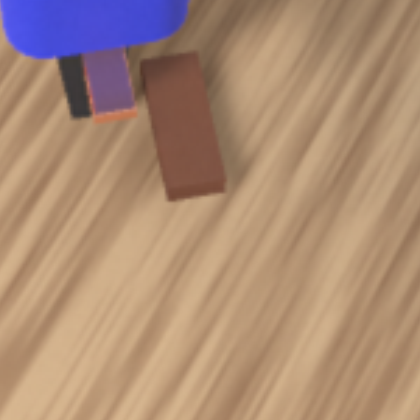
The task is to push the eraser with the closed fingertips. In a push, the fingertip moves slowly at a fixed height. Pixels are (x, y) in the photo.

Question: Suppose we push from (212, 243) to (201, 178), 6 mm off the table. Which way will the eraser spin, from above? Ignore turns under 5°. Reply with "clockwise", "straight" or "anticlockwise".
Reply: straight
